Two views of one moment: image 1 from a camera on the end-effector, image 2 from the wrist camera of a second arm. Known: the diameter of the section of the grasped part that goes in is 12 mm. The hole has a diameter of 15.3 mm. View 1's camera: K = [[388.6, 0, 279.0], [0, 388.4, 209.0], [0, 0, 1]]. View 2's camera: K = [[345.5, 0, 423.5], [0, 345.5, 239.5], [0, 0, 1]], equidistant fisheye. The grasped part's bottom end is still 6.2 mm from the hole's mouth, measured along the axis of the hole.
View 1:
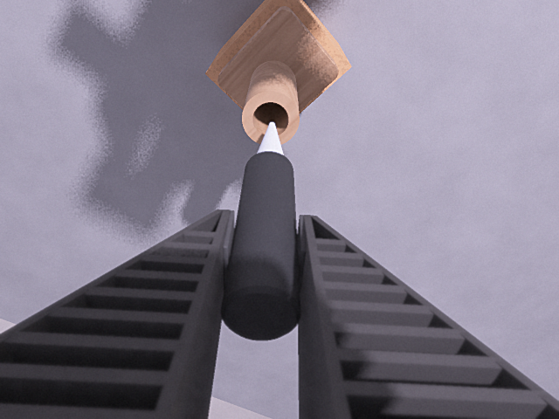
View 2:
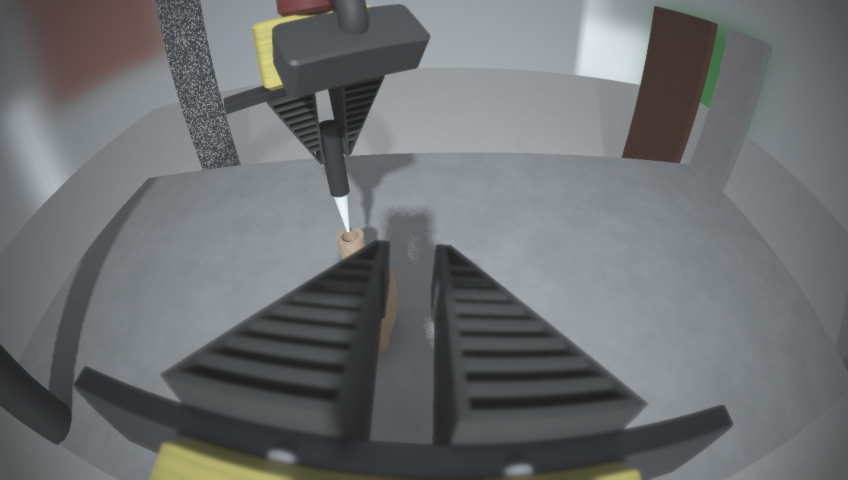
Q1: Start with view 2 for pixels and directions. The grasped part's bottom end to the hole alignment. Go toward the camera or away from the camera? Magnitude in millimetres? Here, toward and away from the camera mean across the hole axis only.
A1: Away, 0.4 mm
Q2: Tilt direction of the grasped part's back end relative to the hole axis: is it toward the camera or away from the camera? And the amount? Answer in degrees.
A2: Toward, 0.2 deg
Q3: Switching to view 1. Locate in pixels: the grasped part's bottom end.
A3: [272, 125]
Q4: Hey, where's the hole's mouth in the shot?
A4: [270, 119]
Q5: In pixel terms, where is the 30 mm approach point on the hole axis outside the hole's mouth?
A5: [268, 150]
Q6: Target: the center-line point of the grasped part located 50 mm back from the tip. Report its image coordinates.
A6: [268, 186]
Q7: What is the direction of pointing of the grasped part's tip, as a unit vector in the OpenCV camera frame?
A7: [0.01, -0.56, 0.83]
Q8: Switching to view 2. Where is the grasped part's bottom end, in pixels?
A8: [348, 231]
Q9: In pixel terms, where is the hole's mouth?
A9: [350, 236]
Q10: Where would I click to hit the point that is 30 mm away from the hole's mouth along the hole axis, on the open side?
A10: [344, 208]
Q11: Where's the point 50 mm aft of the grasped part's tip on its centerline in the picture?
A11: [338, 182]
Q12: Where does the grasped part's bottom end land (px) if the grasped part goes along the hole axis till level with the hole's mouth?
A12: [349, 236]
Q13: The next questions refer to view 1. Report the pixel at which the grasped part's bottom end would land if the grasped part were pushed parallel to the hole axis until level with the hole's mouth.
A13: [272, 119]
